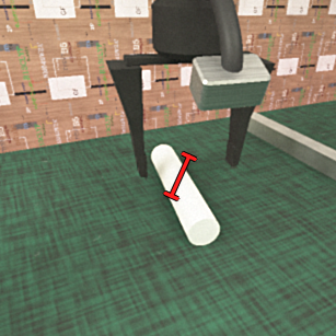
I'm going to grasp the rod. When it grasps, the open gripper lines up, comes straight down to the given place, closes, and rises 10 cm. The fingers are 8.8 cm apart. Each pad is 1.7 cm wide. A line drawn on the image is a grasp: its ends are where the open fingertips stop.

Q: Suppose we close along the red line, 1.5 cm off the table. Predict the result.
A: A finger hits the rod on the way in.
